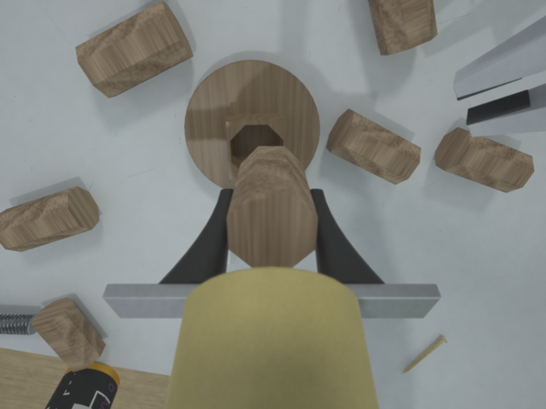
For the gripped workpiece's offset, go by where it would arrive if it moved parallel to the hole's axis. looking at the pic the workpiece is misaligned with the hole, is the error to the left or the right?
to the right
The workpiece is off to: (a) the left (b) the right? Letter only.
b
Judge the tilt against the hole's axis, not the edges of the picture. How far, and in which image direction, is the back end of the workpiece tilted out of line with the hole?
3.7° to the left
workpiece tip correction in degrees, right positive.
-3.7
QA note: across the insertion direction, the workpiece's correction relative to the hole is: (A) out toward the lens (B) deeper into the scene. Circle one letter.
A
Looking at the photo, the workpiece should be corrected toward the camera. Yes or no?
Yes
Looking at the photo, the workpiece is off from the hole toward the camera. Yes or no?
No
